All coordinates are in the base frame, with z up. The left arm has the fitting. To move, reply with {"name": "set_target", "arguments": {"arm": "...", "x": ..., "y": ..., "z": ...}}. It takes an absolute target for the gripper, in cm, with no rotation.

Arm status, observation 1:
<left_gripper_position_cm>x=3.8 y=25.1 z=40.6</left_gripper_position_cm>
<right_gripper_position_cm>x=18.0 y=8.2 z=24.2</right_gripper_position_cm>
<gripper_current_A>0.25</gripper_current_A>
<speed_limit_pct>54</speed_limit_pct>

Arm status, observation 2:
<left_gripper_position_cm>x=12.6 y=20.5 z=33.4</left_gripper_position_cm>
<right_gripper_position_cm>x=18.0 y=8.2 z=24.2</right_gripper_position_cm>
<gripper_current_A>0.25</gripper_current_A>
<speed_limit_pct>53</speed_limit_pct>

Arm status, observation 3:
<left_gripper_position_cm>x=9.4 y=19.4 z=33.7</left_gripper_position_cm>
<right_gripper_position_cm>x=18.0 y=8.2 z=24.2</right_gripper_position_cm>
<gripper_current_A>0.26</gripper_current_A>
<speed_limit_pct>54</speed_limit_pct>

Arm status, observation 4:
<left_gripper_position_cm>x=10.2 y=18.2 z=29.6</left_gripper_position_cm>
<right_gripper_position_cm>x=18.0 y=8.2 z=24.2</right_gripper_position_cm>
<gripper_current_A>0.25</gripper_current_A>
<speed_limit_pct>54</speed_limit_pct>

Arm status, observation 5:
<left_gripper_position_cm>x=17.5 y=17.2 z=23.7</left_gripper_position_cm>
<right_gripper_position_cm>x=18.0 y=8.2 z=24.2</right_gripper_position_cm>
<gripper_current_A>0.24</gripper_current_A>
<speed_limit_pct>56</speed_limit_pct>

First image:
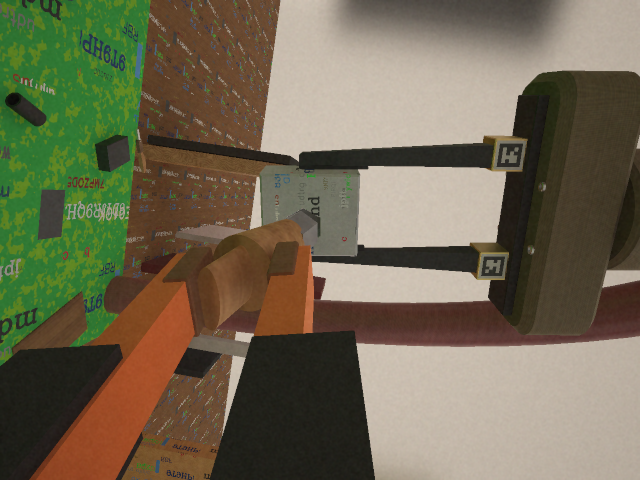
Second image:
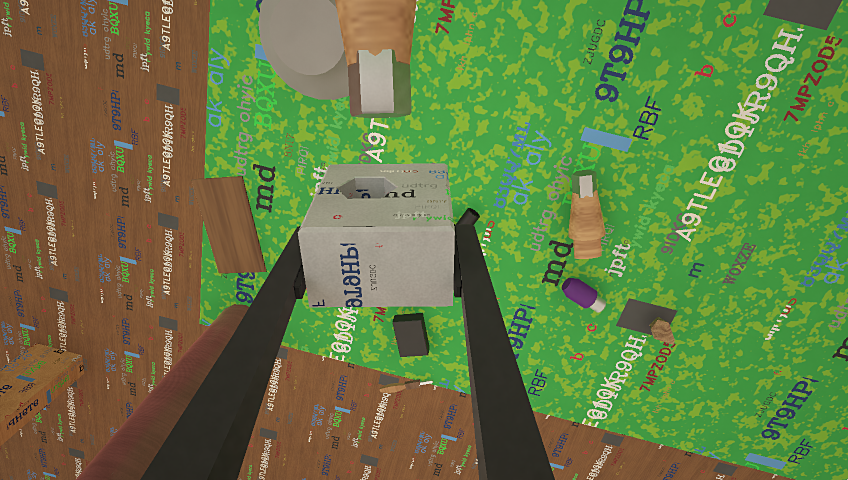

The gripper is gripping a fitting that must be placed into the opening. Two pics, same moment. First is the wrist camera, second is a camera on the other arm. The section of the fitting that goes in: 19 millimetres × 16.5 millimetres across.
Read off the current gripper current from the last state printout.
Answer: 0.24 A
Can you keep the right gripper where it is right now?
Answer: {"name": "set_target", "arguments": {"arm": "right", "x": 18.0, "y": 8.2, "z": 24.2}}
